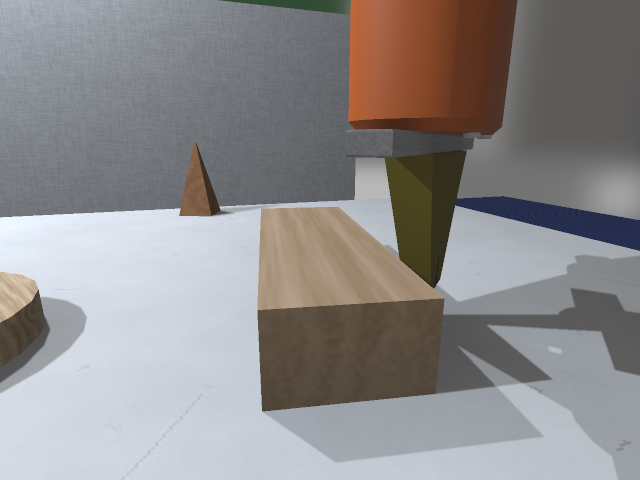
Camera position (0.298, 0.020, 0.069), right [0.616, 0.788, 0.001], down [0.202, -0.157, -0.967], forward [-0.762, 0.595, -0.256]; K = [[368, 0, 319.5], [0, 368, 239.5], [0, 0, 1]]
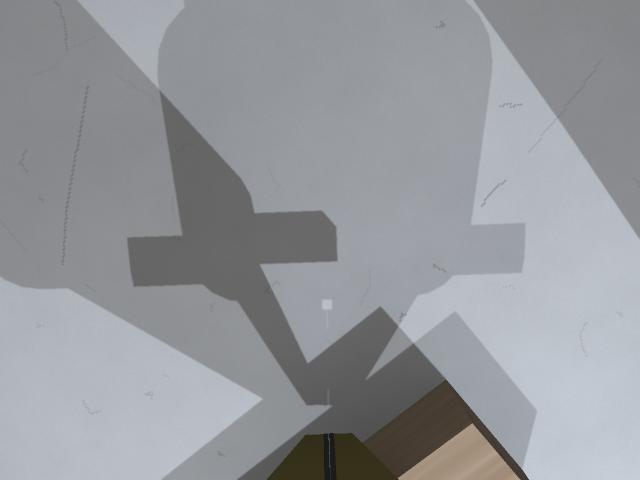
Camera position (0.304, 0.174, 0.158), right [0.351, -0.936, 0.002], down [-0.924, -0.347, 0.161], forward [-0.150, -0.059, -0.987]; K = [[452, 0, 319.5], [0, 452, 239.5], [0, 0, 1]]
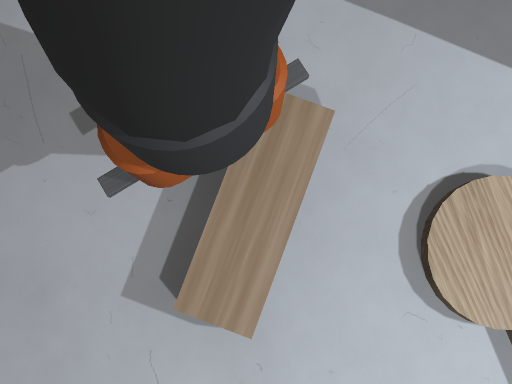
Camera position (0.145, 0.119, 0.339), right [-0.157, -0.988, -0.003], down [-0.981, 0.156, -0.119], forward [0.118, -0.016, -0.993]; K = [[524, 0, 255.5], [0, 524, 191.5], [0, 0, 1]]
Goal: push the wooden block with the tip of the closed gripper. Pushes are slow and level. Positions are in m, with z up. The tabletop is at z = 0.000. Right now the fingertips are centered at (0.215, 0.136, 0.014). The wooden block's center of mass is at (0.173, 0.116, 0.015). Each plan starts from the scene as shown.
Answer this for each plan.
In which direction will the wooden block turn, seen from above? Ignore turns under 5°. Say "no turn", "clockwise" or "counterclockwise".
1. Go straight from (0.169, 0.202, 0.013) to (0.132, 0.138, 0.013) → counterclockwise
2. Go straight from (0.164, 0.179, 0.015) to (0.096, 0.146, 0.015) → counterclockwise
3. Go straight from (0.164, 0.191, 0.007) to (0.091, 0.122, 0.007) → counterclockwise
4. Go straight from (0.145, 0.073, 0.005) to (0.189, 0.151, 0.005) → clockwise
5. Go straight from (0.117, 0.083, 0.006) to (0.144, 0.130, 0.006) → clockwise
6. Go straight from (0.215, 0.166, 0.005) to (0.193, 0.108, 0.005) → clockwise
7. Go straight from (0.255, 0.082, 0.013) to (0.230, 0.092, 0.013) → no turn
